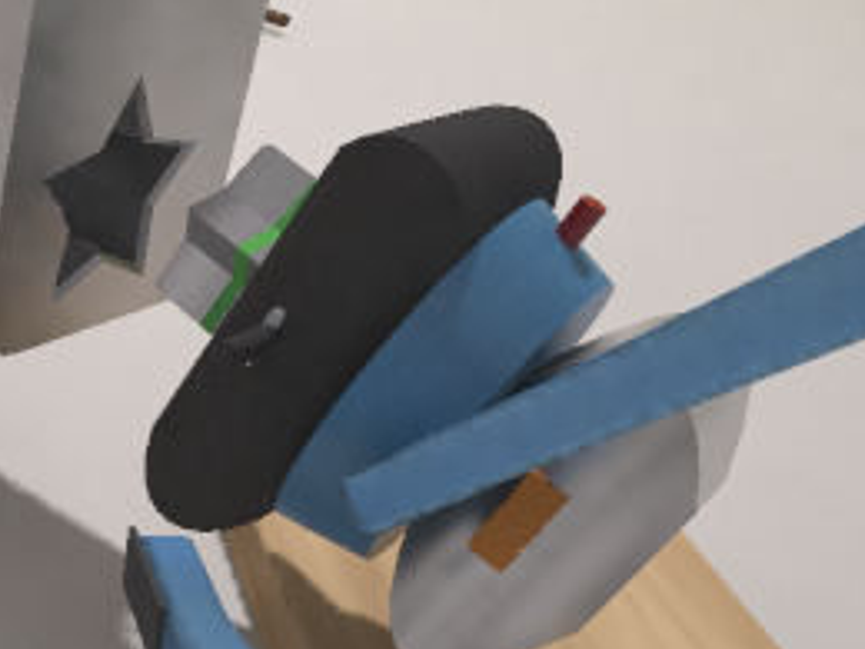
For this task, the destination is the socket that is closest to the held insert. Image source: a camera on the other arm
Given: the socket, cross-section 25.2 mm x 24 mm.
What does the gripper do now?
Tilt the held insert's rear end 13.9° toward the top of the picture and 11.3° to the near side, pivoting on its leading end. Roll it 5.4° counterclockwise, as seen from its rear end. Move the held insert 2.5 mm toward the bottom of the picture and 2.5 mm to the near side. Then push it straight in.
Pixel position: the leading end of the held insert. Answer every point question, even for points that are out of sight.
[216, 217]
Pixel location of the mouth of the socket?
[116, 197]
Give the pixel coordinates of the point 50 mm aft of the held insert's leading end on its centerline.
[594, 514]
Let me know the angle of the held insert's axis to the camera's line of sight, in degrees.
72.3°
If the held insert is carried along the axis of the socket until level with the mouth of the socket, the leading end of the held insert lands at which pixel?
[136, 183]
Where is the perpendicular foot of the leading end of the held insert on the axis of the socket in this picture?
[196, 233]
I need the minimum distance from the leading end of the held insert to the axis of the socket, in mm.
3.5 mm
